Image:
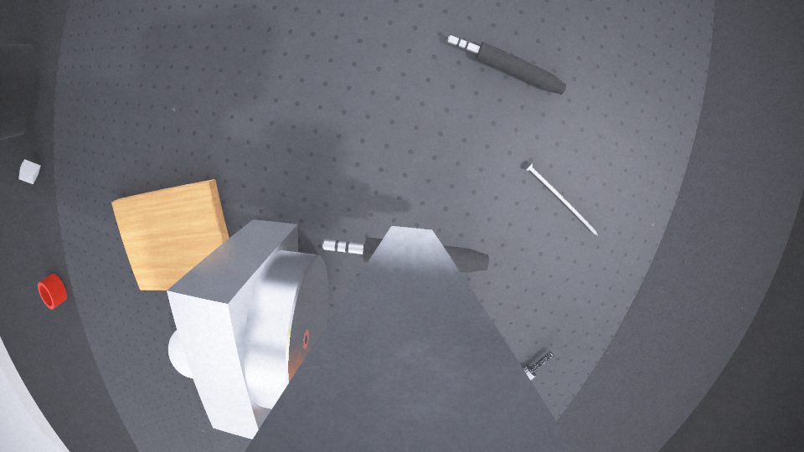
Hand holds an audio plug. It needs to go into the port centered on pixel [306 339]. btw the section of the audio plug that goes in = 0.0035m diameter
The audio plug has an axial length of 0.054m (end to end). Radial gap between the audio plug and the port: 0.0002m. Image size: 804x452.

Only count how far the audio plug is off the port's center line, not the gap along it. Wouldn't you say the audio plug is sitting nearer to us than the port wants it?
Yes
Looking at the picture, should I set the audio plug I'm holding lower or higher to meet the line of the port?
lower
